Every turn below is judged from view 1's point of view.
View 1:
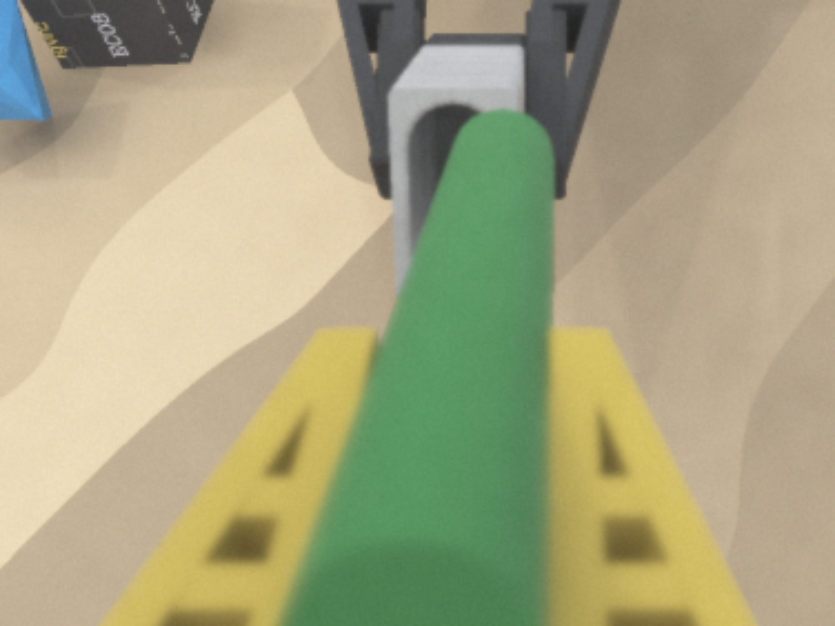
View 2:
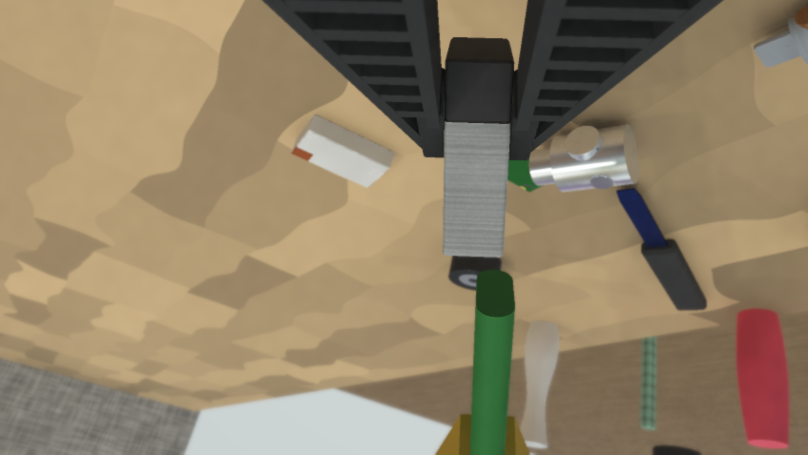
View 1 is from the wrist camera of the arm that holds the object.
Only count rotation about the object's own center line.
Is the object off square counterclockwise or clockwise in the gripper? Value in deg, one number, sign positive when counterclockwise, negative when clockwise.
0
